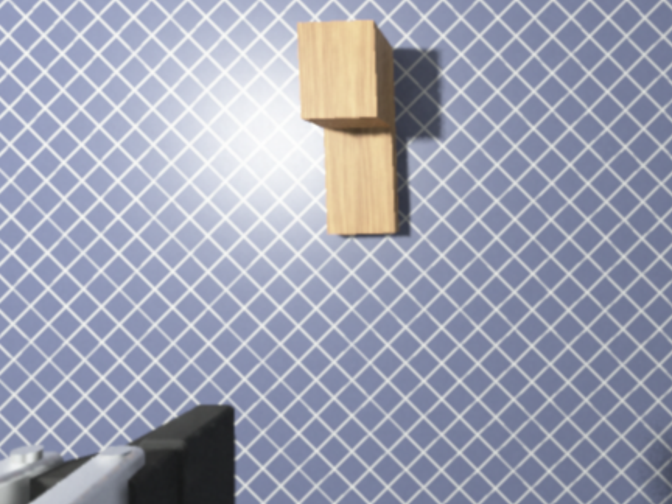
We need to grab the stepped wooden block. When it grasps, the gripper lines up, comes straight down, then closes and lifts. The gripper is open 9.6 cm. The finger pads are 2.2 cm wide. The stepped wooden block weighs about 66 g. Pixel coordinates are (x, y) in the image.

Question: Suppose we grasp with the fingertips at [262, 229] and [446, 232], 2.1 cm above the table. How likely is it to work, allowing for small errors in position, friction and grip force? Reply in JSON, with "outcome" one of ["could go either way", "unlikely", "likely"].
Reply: {"outcome": "unlikely"}
